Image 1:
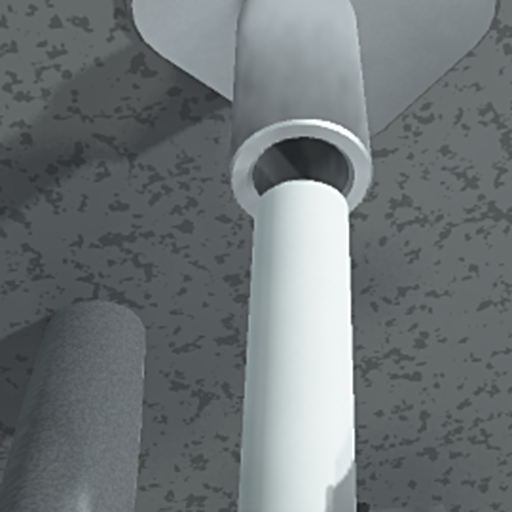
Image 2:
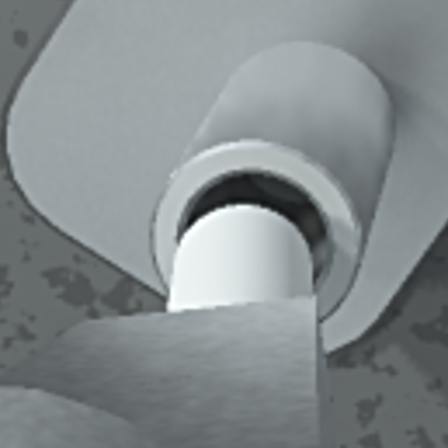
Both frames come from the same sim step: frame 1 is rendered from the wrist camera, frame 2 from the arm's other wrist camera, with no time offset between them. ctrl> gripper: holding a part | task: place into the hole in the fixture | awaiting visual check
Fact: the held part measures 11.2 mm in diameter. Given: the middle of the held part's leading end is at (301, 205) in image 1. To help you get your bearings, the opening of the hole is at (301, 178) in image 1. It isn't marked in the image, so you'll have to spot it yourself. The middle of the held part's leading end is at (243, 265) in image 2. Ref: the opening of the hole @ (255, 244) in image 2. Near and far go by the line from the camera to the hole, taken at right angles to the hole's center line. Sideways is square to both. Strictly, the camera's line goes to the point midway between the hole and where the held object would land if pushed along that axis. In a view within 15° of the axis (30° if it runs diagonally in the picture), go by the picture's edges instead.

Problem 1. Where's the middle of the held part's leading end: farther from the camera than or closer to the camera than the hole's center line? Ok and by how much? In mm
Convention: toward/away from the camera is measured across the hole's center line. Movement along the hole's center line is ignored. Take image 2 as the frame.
0 mm
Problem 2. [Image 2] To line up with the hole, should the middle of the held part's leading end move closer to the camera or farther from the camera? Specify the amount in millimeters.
0 mm
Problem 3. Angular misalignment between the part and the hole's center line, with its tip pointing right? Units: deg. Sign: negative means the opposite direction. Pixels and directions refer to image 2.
-8
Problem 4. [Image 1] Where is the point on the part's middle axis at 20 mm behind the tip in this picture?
(299, 360)
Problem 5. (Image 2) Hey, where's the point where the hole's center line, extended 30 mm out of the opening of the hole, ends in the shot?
(189, 394)
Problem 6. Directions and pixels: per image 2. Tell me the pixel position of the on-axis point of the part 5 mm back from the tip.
(242, 289)
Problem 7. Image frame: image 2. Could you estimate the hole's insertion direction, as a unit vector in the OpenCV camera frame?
[0.05, -0.28, 0.96]
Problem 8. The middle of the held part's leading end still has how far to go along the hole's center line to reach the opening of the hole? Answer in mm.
5 mm
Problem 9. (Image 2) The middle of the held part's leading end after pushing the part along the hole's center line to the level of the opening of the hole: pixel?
(252, 244)
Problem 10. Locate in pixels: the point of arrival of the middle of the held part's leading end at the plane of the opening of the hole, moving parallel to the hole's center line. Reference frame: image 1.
(300, 177)
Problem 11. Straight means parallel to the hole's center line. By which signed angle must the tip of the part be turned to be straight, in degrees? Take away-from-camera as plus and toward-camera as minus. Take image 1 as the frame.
+8°
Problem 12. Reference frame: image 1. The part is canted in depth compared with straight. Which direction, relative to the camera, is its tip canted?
Toward the camera
